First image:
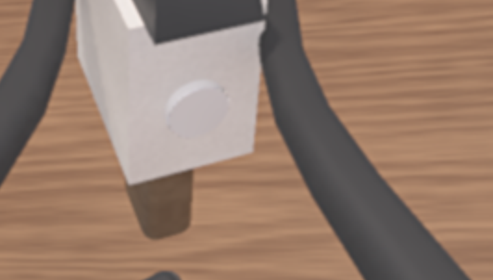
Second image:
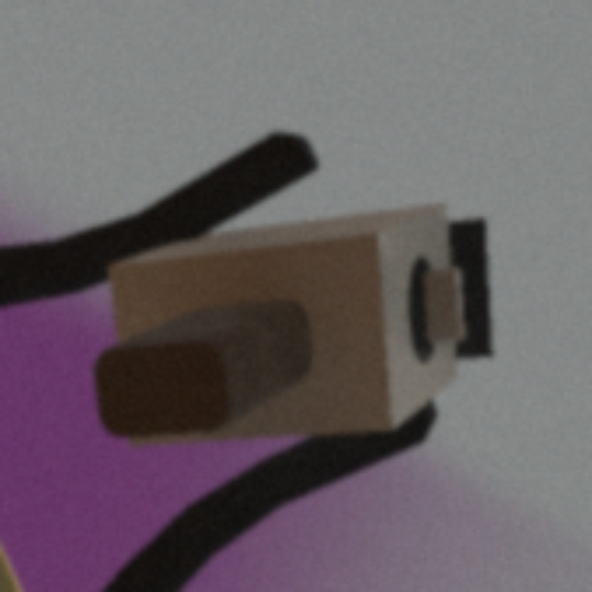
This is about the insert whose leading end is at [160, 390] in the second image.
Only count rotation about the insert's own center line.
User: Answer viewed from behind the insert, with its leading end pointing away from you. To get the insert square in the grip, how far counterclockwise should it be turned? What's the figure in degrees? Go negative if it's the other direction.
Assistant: -21.2
